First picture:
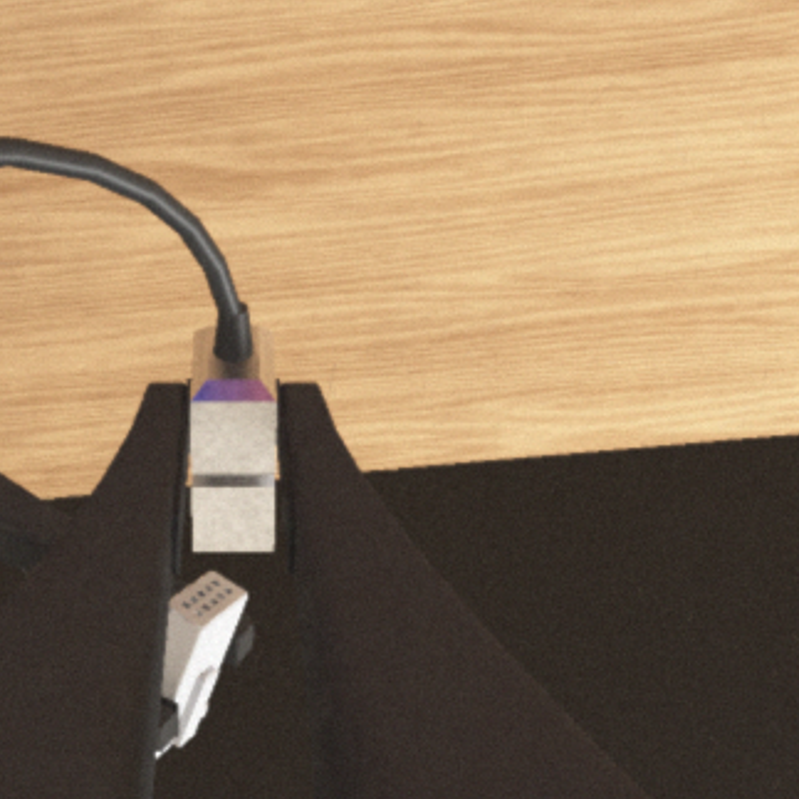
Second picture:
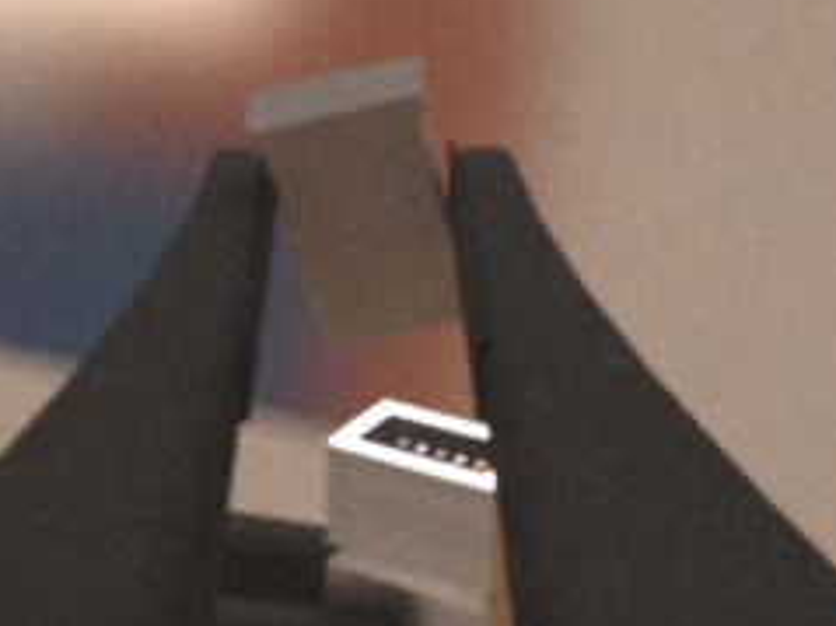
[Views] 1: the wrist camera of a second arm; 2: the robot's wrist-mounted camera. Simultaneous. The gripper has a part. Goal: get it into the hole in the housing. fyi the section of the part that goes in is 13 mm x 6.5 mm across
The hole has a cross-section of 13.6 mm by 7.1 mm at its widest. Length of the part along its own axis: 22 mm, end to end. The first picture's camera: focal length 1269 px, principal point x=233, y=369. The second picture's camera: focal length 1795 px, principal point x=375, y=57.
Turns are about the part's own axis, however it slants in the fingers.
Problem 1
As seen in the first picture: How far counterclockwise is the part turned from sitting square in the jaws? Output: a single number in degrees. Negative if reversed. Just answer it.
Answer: -1
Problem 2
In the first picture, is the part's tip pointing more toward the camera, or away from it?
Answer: Toward
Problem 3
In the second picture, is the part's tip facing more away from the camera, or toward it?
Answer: Away
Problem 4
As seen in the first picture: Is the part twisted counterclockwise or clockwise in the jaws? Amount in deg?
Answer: 1° clockwise
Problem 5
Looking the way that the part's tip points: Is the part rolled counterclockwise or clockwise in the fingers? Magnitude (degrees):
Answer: 1° counterclockwise
